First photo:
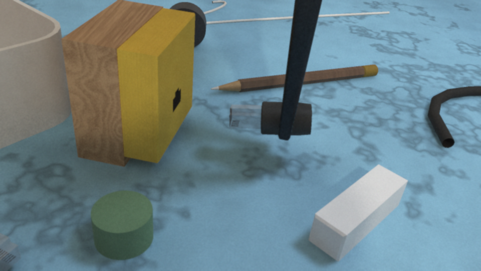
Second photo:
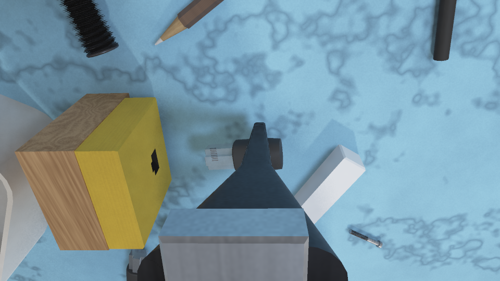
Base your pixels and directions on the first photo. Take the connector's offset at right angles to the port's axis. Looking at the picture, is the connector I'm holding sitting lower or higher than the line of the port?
lower
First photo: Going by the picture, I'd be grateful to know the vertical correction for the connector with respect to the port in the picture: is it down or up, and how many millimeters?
Up, 3.1 mm
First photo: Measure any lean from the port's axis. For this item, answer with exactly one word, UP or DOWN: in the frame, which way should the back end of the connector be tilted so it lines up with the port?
DOWN
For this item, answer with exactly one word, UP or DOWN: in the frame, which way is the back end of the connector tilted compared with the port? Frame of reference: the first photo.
UP
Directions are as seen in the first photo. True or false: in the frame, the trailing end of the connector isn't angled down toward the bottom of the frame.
True
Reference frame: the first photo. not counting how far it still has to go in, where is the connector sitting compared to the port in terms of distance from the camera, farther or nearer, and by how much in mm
farther, 2.1 mm
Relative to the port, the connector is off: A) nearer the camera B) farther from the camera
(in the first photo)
B
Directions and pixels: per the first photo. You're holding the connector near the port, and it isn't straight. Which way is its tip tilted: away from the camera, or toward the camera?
toward
